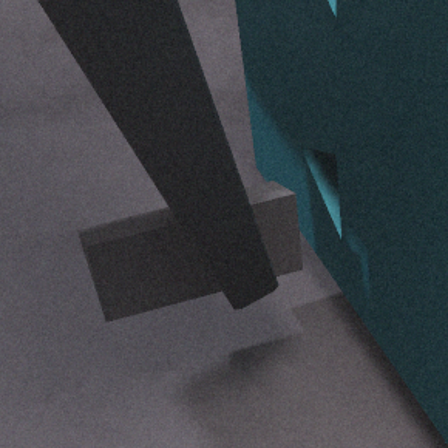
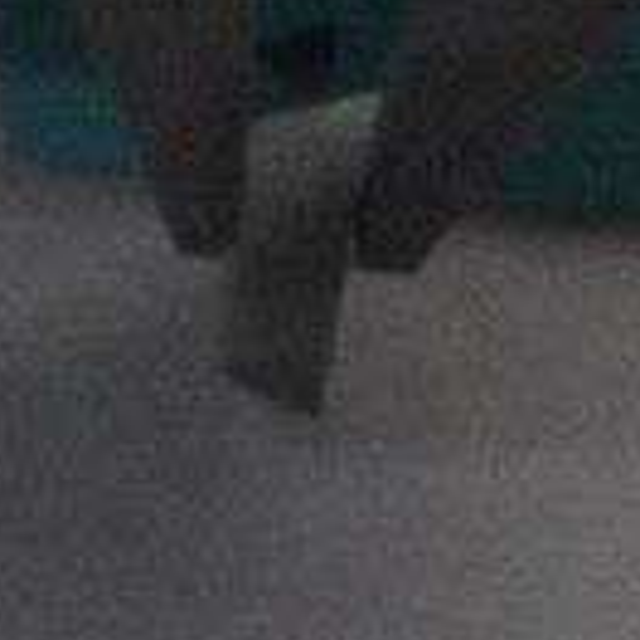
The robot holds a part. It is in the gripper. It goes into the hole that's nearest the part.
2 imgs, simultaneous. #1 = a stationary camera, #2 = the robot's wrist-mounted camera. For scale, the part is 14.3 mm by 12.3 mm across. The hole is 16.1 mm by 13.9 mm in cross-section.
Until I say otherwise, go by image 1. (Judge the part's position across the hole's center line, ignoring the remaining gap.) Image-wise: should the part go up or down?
Up
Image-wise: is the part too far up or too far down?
Too far down
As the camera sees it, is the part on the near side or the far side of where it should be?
the near side
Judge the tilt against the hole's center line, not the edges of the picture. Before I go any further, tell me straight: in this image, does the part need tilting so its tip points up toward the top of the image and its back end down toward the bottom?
Yes
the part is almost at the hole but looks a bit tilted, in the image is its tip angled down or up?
its tip is angled down.
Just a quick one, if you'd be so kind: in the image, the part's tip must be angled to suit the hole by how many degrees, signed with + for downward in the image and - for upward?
-4°
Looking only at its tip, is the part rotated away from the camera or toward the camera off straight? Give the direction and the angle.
Toward the camera, 4°
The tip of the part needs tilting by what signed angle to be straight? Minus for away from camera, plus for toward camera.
-4°
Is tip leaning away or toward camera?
toward
